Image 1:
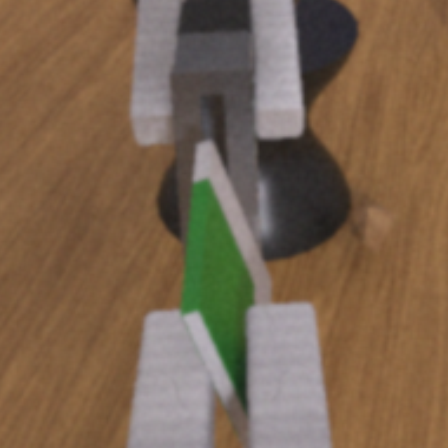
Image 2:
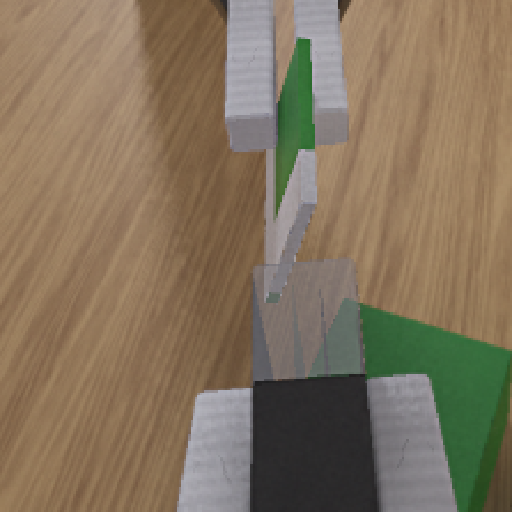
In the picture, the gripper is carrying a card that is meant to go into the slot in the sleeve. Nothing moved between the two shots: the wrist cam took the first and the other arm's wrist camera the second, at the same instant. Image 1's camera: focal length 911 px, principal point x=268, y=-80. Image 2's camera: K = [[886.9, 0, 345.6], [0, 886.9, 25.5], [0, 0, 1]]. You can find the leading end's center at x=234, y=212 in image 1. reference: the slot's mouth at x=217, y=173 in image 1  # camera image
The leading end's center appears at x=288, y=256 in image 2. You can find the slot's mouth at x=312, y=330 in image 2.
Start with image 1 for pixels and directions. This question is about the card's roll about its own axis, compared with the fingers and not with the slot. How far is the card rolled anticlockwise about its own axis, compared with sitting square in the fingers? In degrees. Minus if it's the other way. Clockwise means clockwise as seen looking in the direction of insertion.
17
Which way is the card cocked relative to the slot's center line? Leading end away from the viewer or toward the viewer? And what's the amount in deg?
Toward, 3°
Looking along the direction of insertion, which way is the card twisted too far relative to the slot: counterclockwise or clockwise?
counterclockwise
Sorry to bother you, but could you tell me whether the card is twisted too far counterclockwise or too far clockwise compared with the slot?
Counterclockwise
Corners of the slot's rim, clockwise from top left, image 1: x=200, y=96, x=223, y=95, x=232, y=246, x=210, y=247
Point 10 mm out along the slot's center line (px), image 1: x=215, y=211
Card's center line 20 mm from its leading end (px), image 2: x=288, y=145
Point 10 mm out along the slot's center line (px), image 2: x=308, y=261
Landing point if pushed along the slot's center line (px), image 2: x=291, y=331
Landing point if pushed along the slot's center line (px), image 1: x=235, y=171
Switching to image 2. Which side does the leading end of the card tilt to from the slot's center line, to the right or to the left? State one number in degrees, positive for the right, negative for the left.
-1
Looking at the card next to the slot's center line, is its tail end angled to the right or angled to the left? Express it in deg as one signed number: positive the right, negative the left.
1
